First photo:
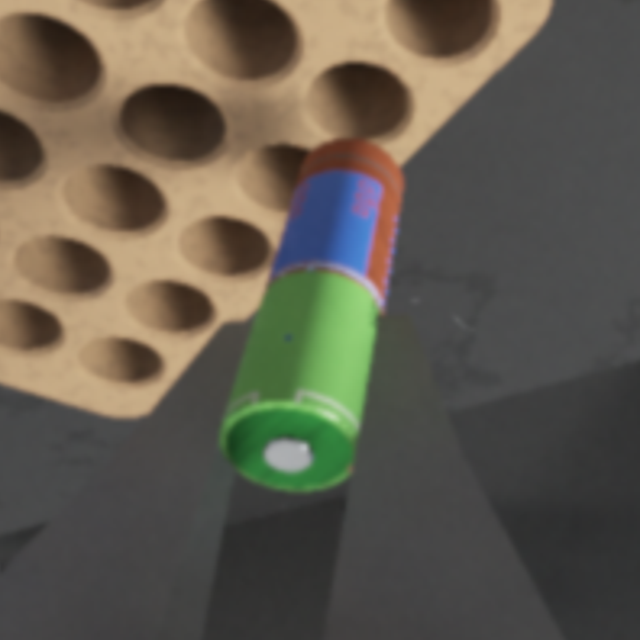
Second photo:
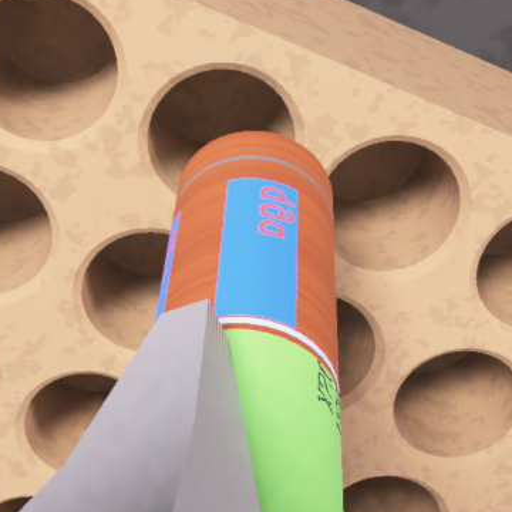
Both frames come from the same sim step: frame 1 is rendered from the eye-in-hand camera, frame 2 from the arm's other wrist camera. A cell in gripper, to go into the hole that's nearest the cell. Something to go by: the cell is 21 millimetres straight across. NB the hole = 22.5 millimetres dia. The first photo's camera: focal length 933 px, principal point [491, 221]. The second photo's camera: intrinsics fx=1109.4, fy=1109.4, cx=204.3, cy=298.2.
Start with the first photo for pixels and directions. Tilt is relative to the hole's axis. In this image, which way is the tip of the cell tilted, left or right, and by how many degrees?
Right, 7.3 degrees

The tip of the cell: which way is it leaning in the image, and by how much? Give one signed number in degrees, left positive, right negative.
-7.3°

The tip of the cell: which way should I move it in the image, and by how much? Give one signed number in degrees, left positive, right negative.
7.3°

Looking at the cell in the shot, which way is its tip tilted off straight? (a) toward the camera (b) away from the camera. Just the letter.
b

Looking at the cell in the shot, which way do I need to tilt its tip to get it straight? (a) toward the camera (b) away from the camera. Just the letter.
a

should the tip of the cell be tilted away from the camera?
no

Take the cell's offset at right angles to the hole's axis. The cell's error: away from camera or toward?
Away from the camera.

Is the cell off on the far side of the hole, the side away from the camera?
Yes

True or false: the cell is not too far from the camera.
False

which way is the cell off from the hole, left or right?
left

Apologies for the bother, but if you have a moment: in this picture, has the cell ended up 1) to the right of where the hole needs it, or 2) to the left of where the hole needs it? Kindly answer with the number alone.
2

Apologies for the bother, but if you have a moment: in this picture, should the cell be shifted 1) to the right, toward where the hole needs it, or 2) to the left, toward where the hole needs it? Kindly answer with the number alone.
1
